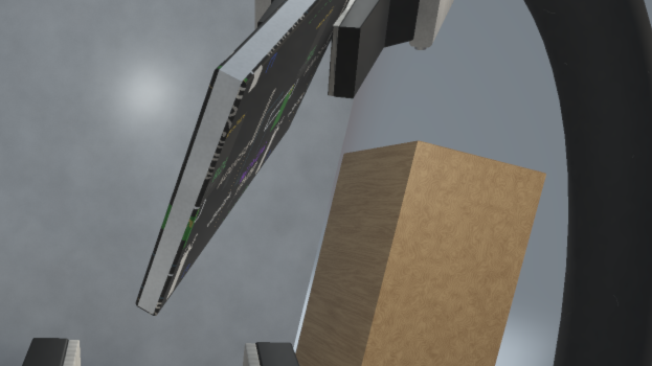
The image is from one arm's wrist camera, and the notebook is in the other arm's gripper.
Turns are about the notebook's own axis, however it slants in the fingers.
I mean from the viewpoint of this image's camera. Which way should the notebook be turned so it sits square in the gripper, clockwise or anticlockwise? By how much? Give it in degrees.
21° anticlockwise

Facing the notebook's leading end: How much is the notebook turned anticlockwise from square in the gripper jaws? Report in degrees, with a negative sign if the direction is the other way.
-21

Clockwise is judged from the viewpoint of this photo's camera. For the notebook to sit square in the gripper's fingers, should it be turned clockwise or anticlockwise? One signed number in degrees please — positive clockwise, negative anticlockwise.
-21
